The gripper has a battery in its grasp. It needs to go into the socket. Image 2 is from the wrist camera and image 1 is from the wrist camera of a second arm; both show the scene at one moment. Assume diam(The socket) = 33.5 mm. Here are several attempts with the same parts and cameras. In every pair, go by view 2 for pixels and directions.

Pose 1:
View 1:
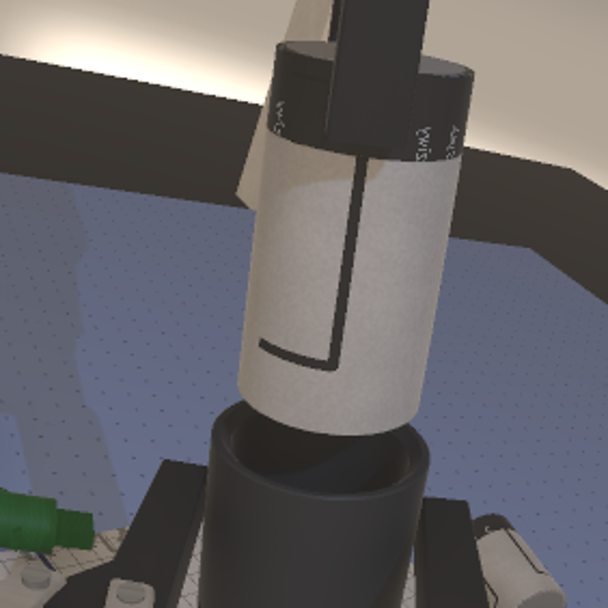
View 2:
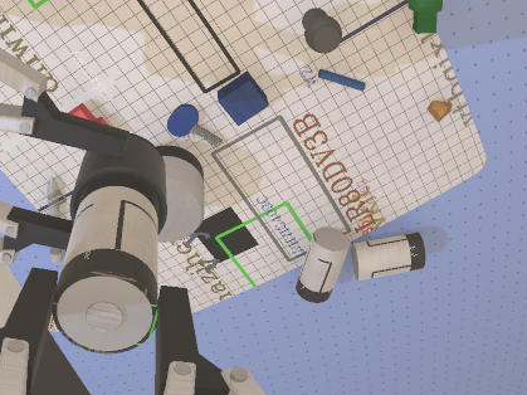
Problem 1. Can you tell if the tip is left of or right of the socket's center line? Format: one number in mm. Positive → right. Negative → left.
0.0
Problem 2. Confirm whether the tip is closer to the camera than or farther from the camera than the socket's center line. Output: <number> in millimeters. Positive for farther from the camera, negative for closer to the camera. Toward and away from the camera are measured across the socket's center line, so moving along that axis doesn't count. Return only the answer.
0.0
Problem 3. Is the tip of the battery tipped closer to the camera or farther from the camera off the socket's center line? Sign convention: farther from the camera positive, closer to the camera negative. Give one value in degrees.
0
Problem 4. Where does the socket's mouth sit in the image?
(118, 211)
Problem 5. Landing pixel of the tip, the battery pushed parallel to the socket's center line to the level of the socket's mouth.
(118, 211)

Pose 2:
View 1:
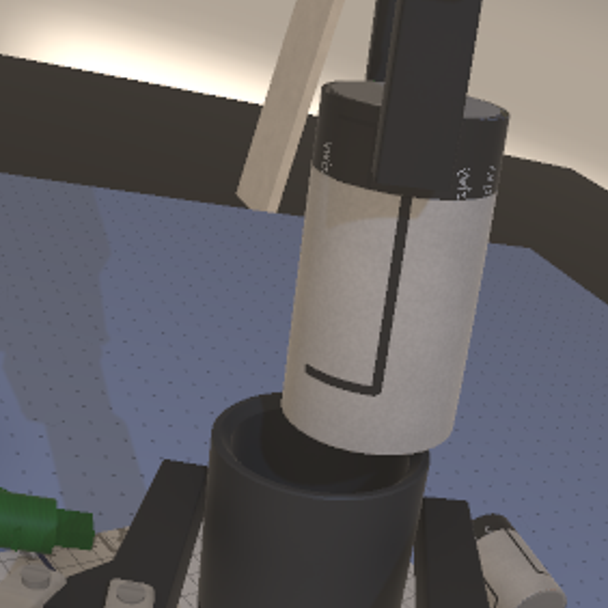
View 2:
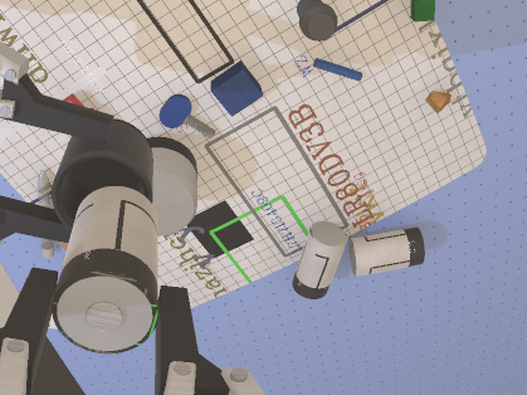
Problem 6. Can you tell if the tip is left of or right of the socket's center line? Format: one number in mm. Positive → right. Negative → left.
7.5
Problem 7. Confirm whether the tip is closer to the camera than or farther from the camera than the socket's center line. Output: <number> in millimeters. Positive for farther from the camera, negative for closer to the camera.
8.3
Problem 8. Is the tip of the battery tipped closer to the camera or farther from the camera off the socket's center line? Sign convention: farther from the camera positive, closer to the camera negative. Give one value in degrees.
0
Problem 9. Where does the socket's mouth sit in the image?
(101, 198)
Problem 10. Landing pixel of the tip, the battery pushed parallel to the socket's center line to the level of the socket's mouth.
(117, 219)

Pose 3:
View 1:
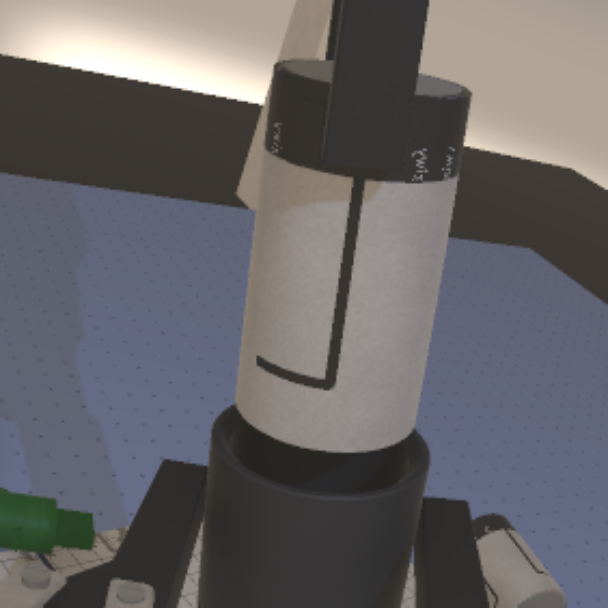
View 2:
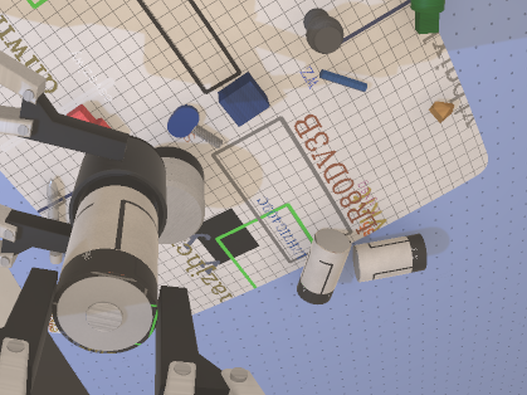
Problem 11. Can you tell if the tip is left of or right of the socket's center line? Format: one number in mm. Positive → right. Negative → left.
0.0
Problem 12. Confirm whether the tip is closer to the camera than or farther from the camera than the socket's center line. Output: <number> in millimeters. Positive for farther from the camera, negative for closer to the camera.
-0.1
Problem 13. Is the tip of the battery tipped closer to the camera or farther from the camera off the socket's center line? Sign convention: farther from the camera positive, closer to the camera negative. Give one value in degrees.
0
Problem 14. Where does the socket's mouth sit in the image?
(117, 214)
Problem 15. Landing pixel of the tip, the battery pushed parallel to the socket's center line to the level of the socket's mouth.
(117, 214)
